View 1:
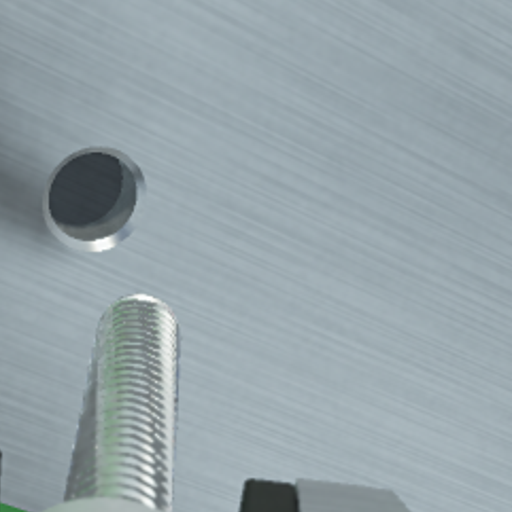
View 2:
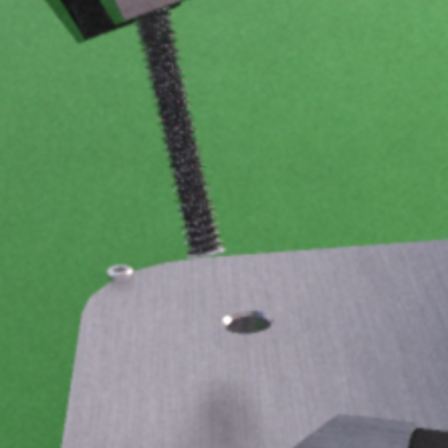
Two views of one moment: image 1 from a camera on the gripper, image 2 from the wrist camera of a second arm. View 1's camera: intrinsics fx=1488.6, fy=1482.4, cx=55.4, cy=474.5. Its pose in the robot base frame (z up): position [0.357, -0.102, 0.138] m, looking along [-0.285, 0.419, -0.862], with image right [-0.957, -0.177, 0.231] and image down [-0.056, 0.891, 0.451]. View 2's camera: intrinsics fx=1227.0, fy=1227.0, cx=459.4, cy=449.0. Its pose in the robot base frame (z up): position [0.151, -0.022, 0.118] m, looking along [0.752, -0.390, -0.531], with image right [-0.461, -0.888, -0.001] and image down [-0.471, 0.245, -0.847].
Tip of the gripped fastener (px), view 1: (138, 332)
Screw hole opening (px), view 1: (95, 199)
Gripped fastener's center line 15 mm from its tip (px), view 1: (128, 415)
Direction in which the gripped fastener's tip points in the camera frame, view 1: [0.09, -0.43, 0.90]
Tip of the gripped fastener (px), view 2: (206, 254)
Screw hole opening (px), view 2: (248, 322)
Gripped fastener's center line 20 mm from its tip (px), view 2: (175, 119)
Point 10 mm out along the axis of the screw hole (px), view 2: (242, 263)
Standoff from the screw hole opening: 12.9 mm
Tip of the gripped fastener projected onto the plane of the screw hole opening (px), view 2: (215, 331)
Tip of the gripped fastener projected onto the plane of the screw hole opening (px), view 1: (92, 271)
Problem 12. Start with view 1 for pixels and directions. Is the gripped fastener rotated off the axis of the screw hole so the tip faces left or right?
Right
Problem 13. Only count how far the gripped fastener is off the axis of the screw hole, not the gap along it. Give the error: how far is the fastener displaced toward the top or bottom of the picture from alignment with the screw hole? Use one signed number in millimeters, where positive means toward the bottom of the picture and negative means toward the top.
+5.7 mm
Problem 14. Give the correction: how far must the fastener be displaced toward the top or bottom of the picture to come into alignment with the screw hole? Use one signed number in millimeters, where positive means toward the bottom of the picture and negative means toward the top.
-5.7 mm
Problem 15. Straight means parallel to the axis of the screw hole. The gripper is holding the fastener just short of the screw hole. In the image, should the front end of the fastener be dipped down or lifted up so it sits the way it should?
up
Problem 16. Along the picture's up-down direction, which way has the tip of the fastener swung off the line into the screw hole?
Downward
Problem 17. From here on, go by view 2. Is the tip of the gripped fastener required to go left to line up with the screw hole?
No
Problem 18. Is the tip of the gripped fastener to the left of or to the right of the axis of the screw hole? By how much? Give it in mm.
5.2 mm left
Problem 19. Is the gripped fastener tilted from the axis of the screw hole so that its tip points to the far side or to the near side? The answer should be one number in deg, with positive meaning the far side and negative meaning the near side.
-18
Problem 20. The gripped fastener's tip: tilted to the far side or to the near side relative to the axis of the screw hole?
Near side
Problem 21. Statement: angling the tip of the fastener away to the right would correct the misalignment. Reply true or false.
false
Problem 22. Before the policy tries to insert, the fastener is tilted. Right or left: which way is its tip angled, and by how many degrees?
Right, 6 degrees
